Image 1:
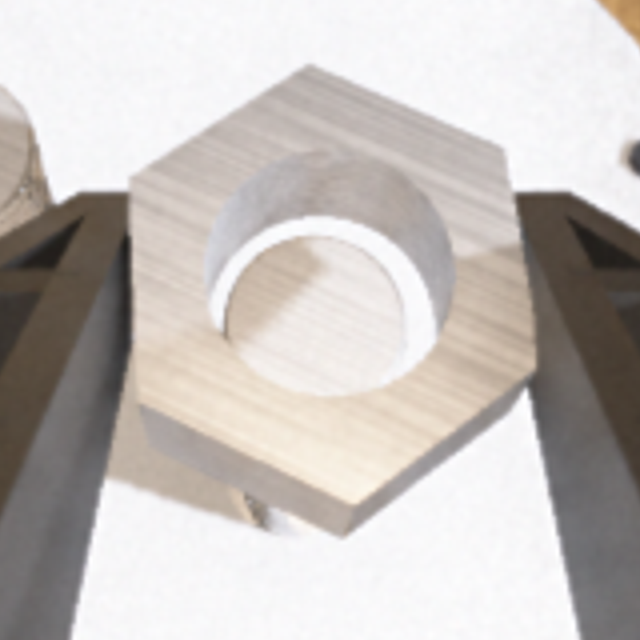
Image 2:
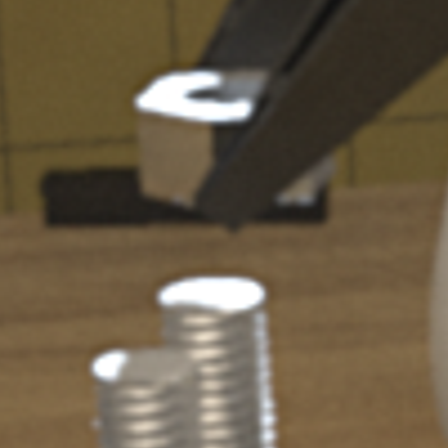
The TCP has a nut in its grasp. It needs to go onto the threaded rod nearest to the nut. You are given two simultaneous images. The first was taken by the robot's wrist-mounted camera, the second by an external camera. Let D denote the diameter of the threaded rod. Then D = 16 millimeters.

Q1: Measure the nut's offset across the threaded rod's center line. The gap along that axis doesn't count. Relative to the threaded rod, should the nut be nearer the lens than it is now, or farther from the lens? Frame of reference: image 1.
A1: Farther
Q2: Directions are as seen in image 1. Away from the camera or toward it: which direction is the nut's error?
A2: Toward the camera.
